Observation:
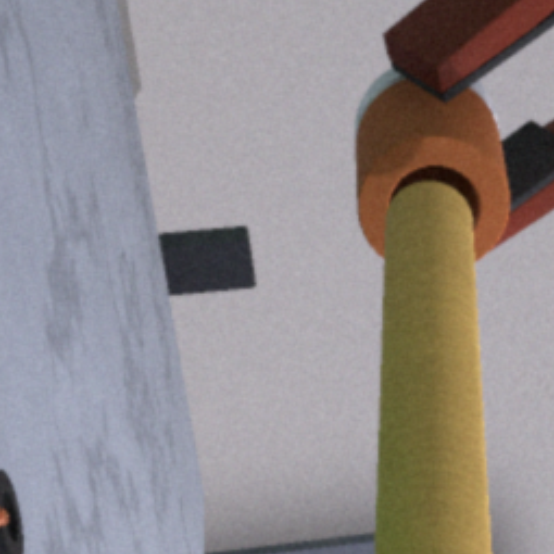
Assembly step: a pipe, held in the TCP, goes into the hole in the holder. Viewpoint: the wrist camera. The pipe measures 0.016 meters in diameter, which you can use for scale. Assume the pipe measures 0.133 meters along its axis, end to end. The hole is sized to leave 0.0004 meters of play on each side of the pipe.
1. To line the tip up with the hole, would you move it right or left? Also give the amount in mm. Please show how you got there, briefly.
Tip at (428,223), hole at (433,209)
Gap along the axis ≈ 6.8 mm
Pushed straight in, it lands at (427,202)
Its miss has a component of 6.2 px left
Scale that way ≈ 5.34 px/mm
Offset = 6.2 / 5.34 = 1.2 mm
So: 1.2 mm right
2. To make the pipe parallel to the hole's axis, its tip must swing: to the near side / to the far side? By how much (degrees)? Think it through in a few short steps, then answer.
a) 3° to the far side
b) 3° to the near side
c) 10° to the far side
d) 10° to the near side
If it were straight, the pipe would be seen about 32° from end-on
It's seen about 29° from end-on
Its tail end leans 32 - 29 = 3° to the near side, so its tip points to the far side
So: b
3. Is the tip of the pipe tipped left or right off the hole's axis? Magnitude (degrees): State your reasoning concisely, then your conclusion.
Tip at (428,223)
50 mm back along its center line: (431,391)
If it were straight, that would be at (445,404)
The difference has a component of 13.1 px left
At about 6.37 px/mm, that's 13.1 / 6.37 = 2.1 mm
Its tail end leans asin(2.1 / 50) = 2° that way, so its tip points right
So: 2° right
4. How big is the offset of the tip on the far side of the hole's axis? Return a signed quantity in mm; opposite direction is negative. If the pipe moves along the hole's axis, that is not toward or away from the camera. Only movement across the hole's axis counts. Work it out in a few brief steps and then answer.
Tip at (428,223), hole at (433,209)
Gap along the axis ≈ 6.8 mm
Pushed straight in, it lands at (427,202)
Its miss has a component of 7.2 px to the near side
Scale that way ≈ 4.94 px/mm
Offset = 7.2 / 4.94 = 1.5 mm
So: -1.5
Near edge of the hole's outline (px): (429,166)
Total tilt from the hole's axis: 4°
